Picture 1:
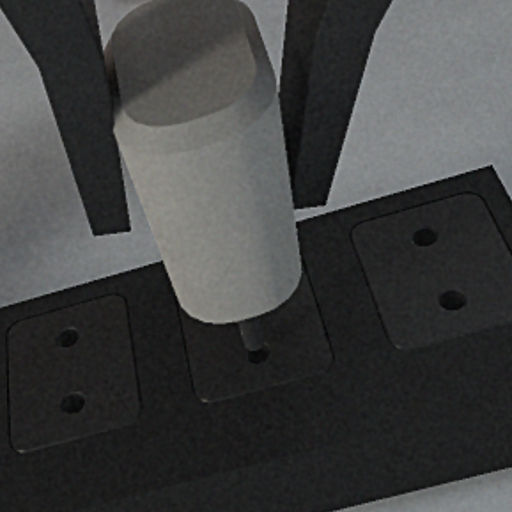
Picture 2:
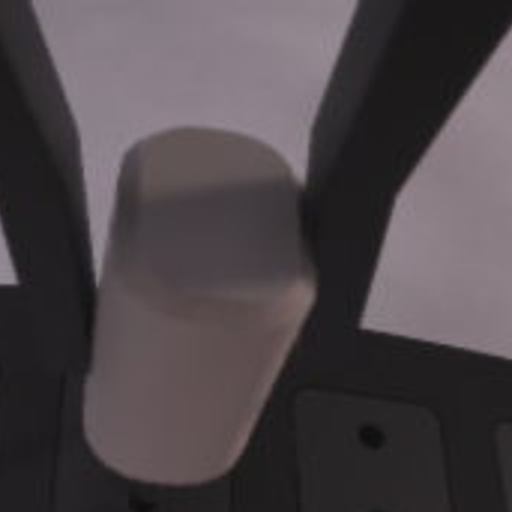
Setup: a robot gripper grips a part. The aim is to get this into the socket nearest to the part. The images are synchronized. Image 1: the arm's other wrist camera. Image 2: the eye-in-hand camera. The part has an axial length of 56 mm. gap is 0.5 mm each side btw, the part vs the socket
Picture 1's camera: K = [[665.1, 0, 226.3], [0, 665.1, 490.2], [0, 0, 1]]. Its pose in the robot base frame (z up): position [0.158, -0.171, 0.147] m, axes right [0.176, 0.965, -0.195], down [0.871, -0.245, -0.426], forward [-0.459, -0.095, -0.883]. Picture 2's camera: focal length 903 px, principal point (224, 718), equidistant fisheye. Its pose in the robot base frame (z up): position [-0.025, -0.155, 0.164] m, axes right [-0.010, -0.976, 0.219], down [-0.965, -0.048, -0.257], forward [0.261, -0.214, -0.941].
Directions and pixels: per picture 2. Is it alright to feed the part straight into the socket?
Yes. It's lined up and straight, so slide it straight in.
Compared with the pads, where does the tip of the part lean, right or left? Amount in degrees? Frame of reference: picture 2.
Left, 12°
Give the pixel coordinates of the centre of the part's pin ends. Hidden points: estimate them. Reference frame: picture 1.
(246, 310)
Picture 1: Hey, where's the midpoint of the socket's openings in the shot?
(249, 319)
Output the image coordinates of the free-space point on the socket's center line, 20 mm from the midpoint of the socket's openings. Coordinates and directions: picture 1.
(232, 252)
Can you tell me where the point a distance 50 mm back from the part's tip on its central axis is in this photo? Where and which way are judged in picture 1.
(190, 90)
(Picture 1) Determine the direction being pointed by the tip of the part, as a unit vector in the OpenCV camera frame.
[0.20, 0.43, 0.88]
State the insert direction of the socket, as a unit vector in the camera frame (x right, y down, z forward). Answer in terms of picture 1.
[0.19, 0.43, 0.88]
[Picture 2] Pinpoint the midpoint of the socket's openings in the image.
(145, 452)
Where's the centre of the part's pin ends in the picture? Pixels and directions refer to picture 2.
(148, 444)
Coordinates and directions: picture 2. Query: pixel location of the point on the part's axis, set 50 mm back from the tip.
(210, 237)
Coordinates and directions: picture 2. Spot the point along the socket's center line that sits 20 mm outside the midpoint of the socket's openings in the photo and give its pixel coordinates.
(164, 385)
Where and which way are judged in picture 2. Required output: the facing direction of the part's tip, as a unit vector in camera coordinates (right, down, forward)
[-0.22, 0.26, 0.94]
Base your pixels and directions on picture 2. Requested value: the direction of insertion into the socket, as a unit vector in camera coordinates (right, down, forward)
[-0.22, 0.26, 0.94]
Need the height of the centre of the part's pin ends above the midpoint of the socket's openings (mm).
2.9 mm
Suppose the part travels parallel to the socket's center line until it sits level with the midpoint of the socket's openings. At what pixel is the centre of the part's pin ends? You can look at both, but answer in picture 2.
(145, 453)
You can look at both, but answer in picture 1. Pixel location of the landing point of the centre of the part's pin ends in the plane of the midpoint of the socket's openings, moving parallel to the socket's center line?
(248, 318)
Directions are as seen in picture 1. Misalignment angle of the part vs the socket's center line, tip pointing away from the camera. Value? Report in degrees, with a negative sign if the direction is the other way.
0
